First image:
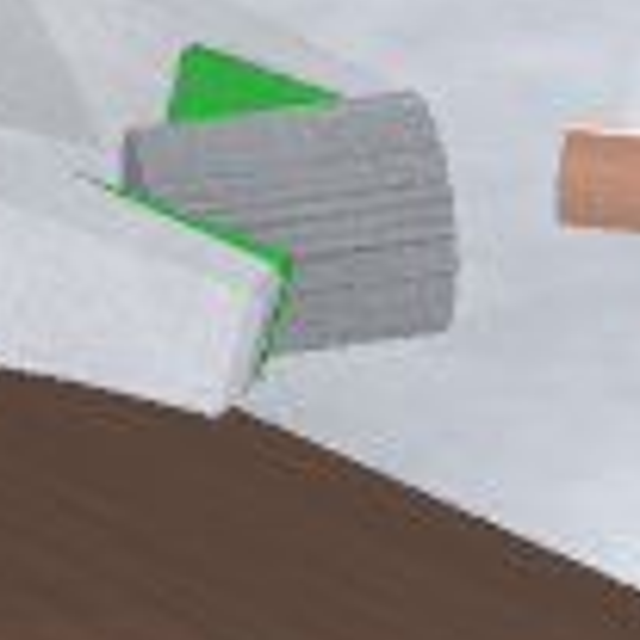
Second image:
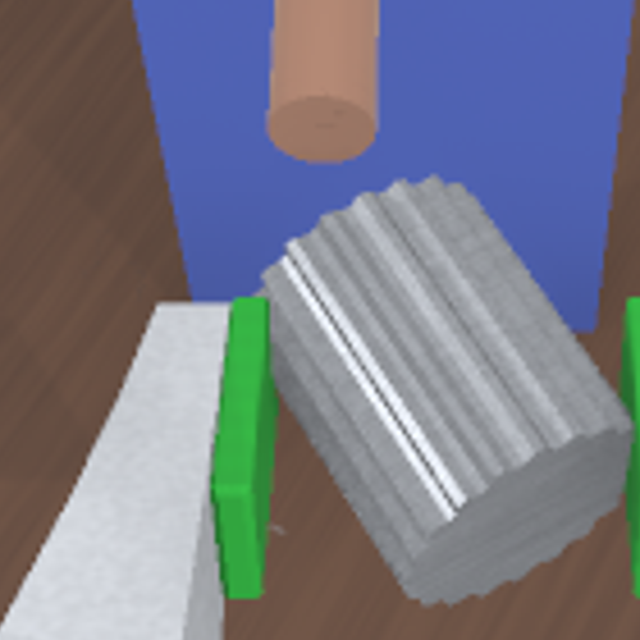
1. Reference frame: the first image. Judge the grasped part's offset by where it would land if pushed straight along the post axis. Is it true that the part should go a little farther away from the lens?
Yes

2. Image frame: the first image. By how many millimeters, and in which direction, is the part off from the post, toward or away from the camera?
1.5 mm toward the camera

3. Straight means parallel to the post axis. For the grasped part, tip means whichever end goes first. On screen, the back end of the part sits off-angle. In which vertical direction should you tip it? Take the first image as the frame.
Up

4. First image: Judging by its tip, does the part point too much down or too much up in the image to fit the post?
up

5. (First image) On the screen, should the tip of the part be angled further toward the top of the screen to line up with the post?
No

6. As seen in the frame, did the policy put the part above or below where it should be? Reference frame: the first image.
Below

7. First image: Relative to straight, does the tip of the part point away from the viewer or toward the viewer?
away

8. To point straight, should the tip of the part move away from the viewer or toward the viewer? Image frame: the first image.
toward

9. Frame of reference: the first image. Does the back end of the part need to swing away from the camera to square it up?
Yes
